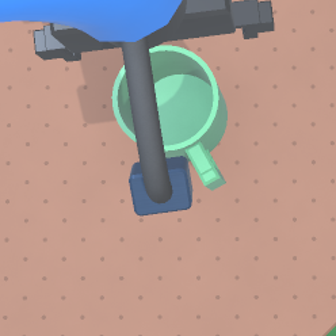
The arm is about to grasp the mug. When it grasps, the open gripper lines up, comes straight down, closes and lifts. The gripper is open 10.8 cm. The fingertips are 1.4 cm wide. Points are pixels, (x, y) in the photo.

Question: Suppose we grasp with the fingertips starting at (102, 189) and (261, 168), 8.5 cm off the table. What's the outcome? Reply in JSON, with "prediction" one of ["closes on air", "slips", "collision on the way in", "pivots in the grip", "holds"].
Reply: {"prediction": "holds"}
